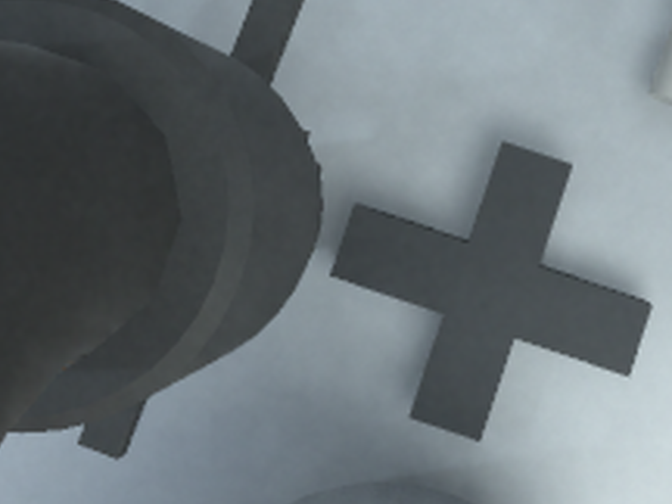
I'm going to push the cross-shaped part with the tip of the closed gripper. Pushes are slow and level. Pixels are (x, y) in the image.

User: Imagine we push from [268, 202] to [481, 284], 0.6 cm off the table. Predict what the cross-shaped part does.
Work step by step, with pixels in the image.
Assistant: In the image, it goes mostly right.
The center of mass is at [491, 288].
The push's line passes through the center of mass.
Pushing right, through the center of mass, slides it with almost no turn.
Answer: It slides along with almost no turn.
